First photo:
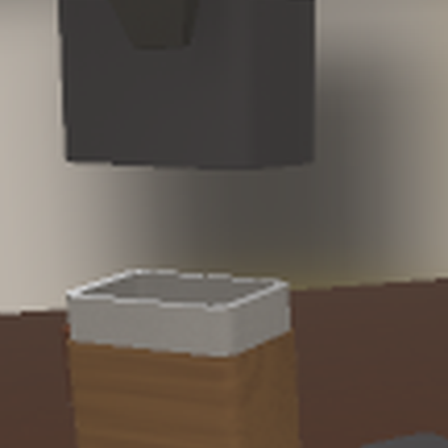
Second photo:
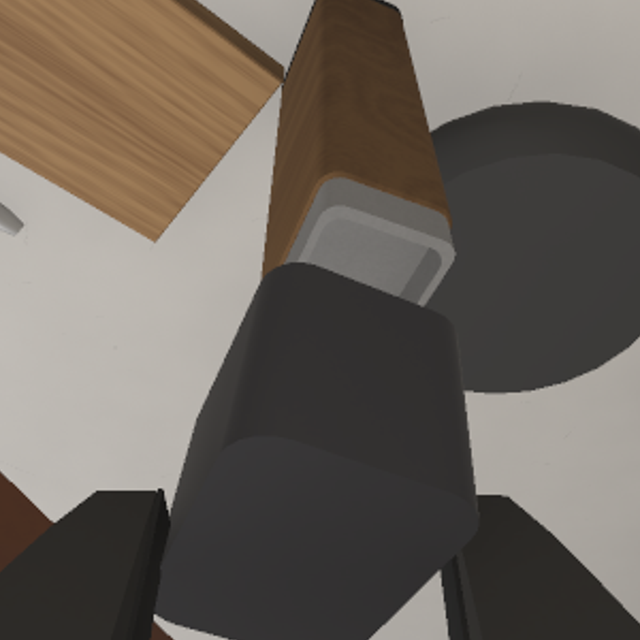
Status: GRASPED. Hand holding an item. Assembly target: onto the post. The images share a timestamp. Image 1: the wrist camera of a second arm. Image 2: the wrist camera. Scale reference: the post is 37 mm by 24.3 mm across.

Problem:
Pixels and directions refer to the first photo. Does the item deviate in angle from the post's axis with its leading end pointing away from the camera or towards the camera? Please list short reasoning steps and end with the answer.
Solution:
If it were straight, the item would be seen about 83° from end-on
It's seen about 86° from end-on
Its rear end leans 86 - 83 = 3° away from the camera, so its leading end points towards the camera
Final answer: Towards
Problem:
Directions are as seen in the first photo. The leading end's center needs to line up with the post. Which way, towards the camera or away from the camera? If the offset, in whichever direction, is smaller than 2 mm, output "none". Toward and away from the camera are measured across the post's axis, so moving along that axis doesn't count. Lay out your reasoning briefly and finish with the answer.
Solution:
The first photo: leading end at (190, 162), post at (177, 288)
The second photo: leading end at (317, 387), post at (350, 304)
Let g be the gap along the axis, d the offset away from the first photo's camera, and s the offset to the right in the first photo
s ≈ 4.0 mm
In the first photo it looks 22.9 mm out along the axis: 0.98 g + 0.21 d = 22.9
In the second photo it looks -5.6 mm across the axis (right is positive): -0.99 d - 0.16 s = -5.6
Solving: g = 22.3 mm, d = 5.0 mm
Final answer: Towards
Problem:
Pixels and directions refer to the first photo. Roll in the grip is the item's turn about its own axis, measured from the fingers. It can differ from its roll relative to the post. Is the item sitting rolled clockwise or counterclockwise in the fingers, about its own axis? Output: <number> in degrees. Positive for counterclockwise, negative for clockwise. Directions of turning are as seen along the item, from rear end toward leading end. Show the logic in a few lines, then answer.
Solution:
Across its leading end, its midline runs from (100, 158) to (286, 166)
Square in the fingers, that would run from (81, 160) to (301, 164)
So it's rolled about 22° clockwise
Final answer: -22
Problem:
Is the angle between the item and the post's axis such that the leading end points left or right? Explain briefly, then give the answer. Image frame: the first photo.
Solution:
Leading end at (190, 162)
10 mm back along its center line: (189, 106)
If it were straight, that would be at (186, 106)
The difference has a component of 2.7 px right
At about 5.48 px/mm, that's 2.7 / 5.48 = 0.5 mm
Its rear end leans asin(0.5 / 10) = 3° that way, so its leading end points left
Final answer: Left
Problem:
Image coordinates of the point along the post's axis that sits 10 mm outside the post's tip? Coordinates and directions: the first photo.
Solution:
(173, 234)
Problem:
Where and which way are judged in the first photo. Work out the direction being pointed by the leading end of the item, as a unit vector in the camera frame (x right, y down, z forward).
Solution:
[-0.01, 0.96, 0.29]
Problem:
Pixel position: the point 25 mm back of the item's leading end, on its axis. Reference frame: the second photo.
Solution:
(300, 534)
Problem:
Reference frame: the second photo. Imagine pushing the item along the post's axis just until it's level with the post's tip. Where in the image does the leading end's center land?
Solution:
(318, 291)
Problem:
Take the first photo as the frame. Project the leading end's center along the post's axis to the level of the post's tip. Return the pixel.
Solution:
(198, 281)
